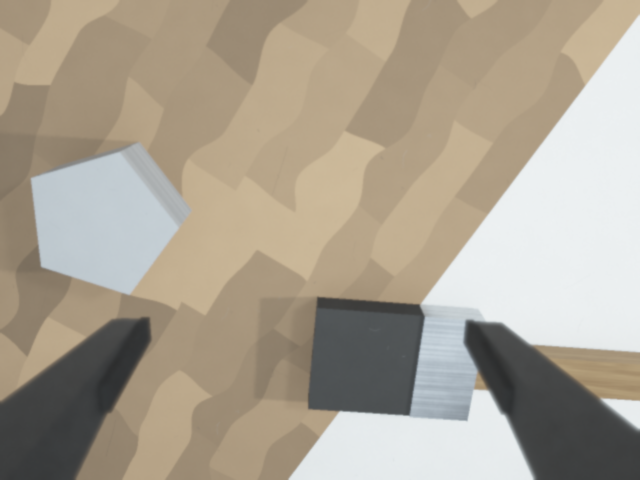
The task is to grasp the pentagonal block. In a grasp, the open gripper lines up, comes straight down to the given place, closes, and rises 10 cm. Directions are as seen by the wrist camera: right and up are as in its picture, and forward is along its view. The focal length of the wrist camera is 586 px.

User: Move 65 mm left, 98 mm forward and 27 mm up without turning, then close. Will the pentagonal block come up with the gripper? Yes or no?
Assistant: No

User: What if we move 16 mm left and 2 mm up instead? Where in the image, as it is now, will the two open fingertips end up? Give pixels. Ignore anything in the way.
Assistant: (74, 320) and (387, 323)

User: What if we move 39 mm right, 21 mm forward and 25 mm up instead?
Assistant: (331, 214) and (597, 218)
